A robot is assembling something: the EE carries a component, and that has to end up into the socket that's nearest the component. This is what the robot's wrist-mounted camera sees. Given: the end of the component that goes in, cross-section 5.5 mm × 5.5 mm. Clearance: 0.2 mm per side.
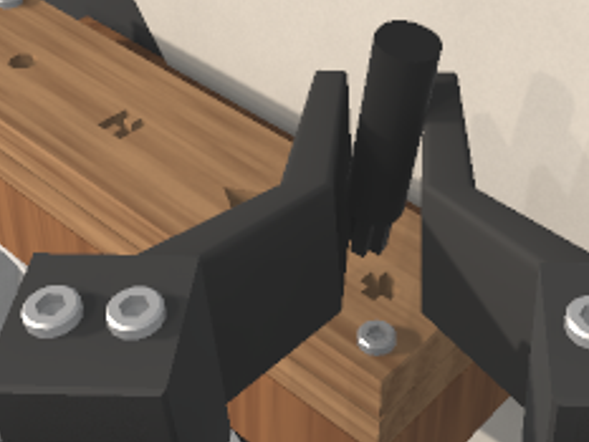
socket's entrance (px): (380, 285)
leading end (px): (366, 242)
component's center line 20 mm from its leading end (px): (387, 138)
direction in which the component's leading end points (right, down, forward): [-0.16, 0.76, 0.63]
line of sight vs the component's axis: 43°

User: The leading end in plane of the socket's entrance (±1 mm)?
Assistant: no
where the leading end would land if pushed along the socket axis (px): (364, 302)

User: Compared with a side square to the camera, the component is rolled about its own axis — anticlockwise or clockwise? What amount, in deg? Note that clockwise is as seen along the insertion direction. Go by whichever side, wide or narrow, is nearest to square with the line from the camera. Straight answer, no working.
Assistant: 20° clockwise

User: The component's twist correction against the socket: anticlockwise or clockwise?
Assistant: The twist correction is clockwise.

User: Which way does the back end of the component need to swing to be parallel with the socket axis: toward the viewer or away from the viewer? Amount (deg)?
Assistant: 5° away

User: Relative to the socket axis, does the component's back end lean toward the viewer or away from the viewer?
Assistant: toward

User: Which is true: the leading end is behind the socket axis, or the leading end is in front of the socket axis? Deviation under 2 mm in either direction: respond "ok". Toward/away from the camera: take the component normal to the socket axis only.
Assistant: in front

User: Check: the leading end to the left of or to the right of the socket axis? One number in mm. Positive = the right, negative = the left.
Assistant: -2.3

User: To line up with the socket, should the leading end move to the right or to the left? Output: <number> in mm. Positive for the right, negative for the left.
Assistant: 2.3

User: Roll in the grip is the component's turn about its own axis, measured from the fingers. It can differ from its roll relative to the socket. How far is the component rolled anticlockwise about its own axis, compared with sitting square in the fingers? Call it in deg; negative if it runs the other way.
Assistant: -25

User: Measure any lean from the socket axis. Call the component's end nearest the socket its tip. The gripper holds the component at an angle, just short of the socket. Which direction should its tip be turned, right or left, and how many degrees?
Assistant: Right, 7 degrees

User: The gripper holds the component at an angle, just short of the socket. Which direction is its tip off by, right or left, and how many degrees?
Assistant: Left, 7 degrees
